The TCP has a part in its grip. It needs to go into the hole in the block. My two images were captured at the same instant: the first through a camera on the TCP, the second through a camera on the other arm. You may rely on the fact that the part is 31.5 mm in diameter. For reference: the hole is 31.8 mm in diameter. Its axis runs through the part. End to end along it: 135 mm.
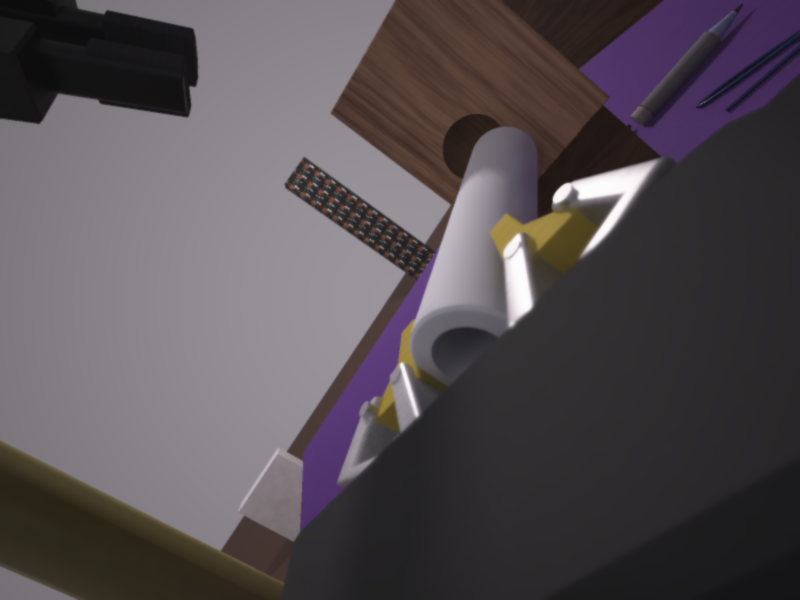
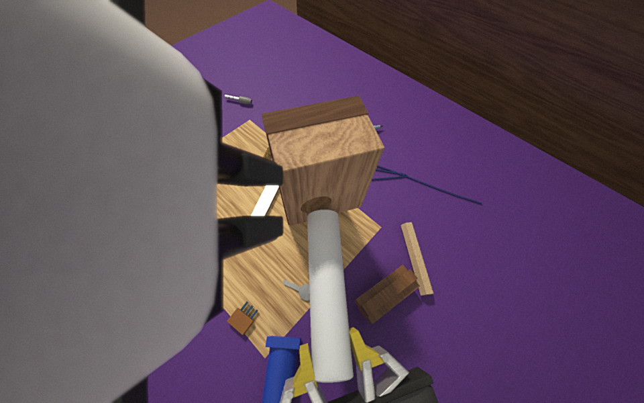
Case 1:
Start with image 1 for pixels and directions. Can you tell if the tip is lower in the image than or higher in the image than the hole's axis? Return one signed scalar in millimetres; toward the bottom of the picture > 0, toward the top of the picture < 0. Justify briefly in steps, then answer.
Tip at (503, 160), hole at (474, 148)
Gap along the axis ≈ 7.6 mm
Pushed straight in, it lands at (502, 157)
Its miss has a component of 8.9 px toward the bottom of the picture
Scale that way ≈ 2.1 px/mm
Offset = 8.9 / 2.1 = 4.2 mm
Answer: 4.2
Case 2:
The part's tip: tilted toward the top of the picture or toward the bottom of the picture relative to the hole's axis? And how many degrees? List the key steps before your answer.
Tip at (503, 160)
50 mm back along its center line: (496, 205)
If it were straight, that would be at (517, 181)
The difference has a component of 24.8 px toward the bottom of the picture
At about 2.59 px/mm, that's 24.8 / 2.59 = 9.6 mm
Its tail end leans asin(9.6 / 50) = 11° that way, so its tip points toward the top of the picture
Answer: 11° up
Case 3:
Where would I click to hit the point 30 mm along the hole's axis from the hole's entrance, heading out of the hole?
(477, 158)
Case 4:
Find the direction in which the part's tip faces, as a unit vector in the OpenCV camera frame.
[0.24, -0.60, 0.76]
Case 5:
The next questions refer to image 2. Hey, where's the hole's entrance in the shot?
(316, 205)
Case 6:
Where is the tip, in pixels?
(322, 216)
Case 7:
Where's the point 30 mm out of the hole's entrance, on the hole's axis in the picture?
(325, 233)
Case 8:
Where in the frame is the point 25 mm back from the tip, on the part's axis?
(324, 240)
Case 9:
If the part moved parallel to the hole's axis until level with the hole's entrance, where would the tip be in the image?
(320, 209)
